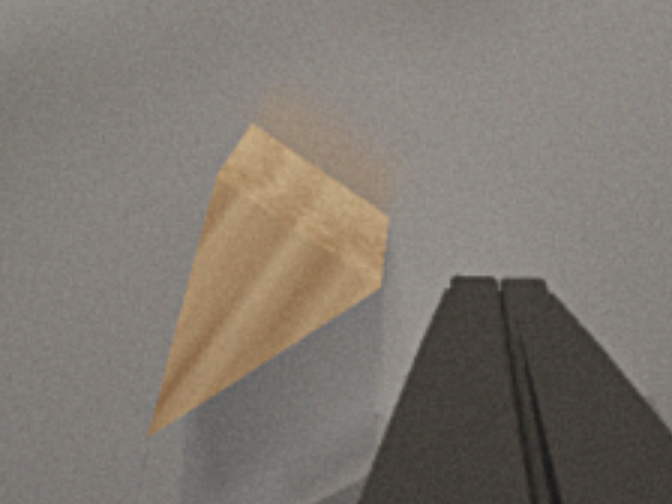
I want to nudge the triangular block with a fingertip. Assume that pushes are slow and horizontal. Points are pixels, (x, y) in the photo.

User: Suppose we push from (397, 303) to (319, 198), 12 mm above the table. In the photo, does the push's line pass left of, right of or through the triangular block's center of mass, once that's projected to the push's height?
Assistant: Right of it

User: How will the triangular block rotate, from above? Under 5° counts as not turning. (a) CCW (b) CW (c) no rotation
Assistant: a
